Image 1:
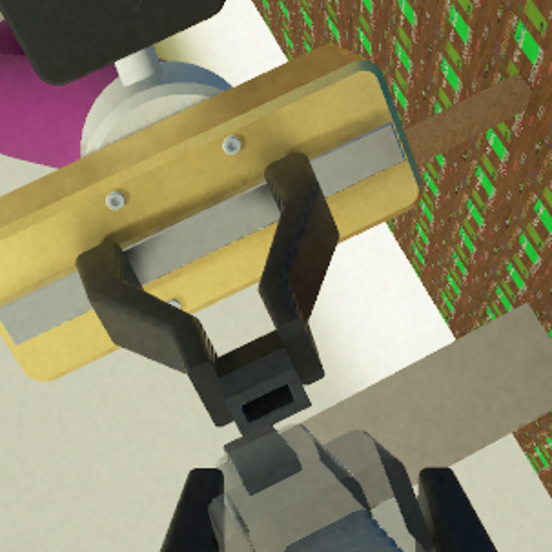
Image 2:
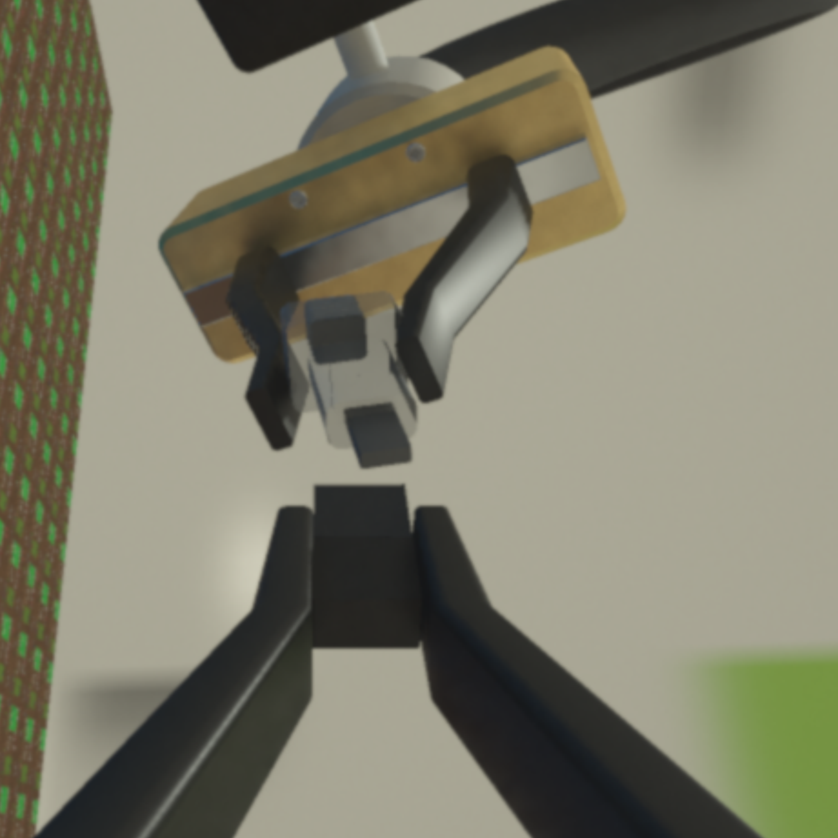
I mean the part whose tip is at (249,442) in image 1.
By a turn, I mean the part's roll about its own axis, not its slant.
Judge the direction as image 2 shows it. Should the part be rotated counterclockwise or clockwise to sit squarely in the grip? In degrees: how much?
counterclockwise, 22 degrees
